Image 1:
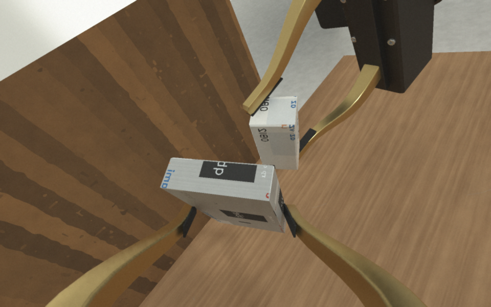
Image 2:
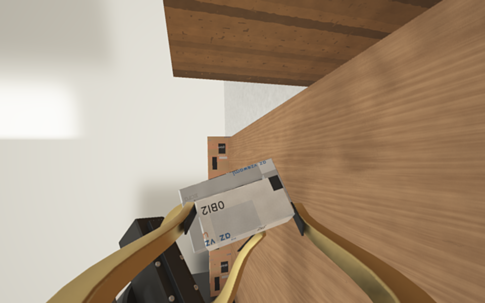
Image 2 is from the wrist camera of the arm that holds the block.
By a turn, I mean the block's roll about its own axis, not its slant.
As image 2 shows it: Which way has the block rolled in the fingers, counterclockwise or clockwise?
counterclockwise
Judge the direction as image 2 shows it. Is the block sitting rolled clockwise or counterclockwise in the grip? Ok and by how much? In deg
counterclockwise, 21°
